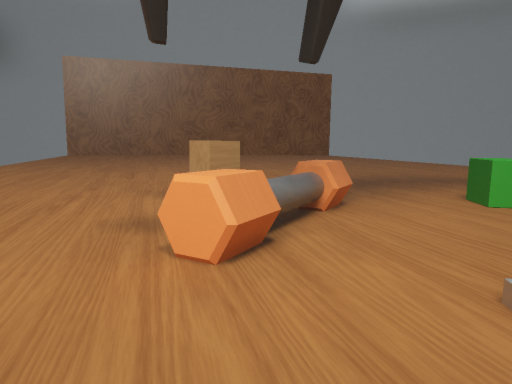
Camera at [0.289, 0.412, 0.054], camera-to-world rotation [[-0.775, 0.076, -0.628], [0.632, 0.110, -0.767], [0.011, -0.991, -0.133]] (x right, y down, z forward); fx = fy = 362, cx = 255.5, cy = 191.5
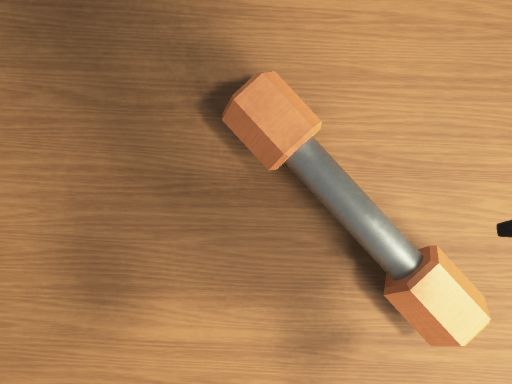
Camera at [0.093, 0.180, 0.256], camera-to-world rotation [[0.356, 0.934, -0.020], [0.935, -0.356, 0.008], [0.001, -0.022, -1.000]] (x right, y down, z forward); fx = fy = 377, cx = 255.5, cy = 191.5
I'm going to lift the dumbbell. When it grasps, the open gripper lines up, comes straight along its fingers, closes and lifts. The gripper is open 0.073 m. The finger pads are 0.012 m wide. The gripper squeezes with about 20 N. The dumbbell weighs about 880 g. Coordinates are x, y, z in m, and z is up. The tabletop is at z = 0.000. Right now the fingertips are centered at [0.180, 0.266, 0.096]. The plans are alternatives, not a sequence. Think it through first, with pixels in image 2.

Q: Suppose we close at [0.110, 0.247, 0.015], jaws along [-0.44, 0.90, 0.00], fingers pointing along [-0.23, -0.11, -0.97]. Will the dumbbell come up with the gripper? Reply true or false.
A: Open fingertips: [324, 229] and [402, 145]
Their height above the table: 0.015 m
Way in: clear.
The fingers overlap it by 0.018 m from their tips.
Width at the pads: 0.024 m
Once gripped, the pads press on it head-on.
Weight: about 880 g
Center of mass: [352, 207]
The pads can hold that.
Answer: true

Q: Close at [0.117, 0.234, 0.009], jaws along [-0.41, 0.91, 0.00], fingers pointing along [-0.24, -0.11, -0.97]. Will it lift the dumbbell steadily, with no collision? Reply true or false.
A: Open fingertips: [306, 244] and [384, 165]
Their height above the table: 0.009 m
Way in: clear.
The fingers overlap it by 0.025 m from their tips.
Width at the pads: 0.024 m
Once gripped, the pads press on it head-on.
Weight: about 880 g
Center of mass: [352, 207]
The pads can hold that.
Answer: true
